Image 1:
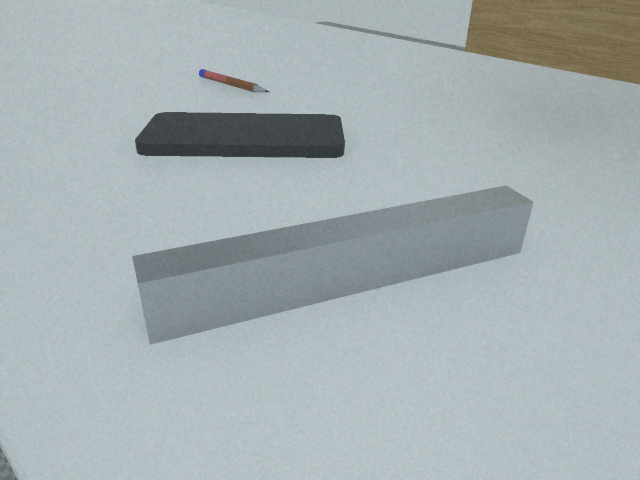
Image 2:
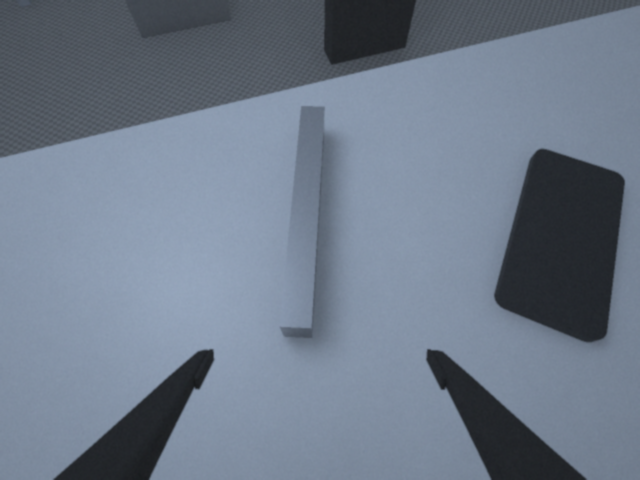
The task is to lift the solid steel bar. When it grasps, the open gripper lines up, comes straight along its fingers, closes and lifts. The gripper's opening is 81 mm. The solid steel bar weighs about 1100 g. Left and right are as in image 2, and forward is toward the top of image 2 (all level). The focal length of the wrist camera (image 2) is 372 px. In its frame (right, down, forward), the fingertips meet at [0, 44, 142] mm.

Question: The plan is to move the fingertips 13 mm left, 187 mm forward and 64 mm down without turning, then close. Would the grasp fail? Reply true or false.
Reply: true
